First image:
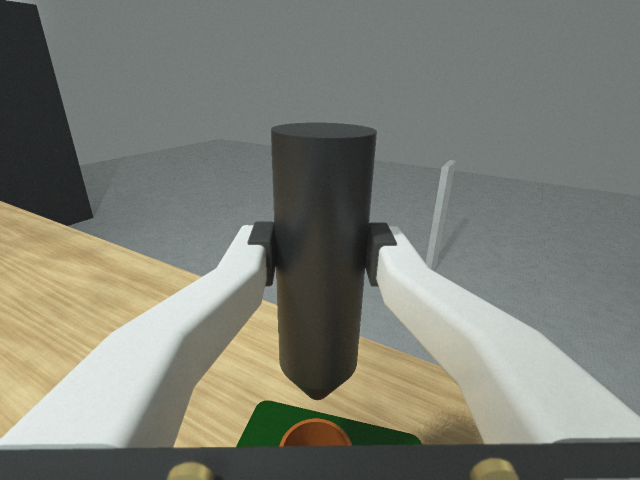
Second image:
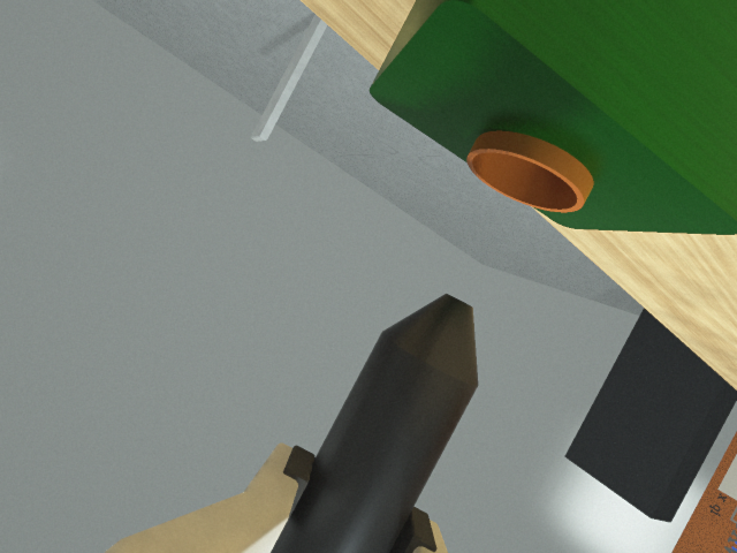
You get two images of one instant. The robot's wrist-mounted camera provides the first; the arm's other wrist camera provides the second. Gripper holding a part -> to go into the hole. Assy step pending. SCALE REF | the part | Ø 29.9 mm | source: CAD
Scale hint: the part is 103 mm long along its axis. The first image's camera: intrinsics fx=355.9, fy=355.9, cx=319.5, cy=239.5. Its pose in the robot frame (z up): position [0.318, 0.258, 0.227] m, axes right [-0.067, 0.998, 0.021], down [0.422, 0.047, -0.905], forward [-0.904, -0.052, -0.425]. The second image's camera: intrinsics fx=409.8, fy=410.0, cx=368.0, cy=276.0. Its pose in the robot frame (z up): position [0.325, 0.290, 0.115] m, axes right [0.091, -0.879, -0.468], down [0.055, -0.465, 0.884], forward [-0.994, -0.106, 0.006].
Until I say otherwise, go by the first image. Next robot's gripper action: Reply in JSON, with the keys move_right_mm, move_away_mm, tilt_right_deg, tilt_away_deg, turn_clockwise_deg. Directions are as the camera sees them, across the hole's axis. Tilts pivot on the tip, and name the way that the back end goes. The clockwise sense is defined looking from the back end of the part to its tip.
{"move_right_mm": 0.0, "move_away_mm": 0.0, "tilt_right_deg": 0, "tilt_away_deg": 0, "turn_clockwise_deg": 0}
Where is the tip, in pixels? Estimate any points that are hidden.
(317, 391)
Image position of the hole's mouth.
(315, 451)
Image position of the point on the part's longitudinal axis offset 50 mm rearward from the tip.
(320, 287)
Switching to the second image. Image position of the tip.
(459, 300)
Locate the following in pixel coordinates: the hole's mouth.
(522, 182)
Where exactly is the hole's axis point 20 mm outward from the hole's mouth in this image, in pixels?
(488, 246)
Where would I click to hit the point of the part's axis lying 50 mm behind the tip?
(375, 458)
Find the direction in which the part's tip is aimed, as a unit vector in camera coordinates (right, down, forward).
[0.47, -0.88, -0.01]
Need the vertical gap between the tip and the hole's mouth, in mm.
37.2 mm
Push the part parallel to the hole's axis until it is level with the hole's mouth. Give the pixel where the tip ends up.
(521, 182)
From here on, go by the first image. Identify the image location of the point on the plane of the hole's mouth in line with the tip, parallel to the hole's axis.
(316, 451)
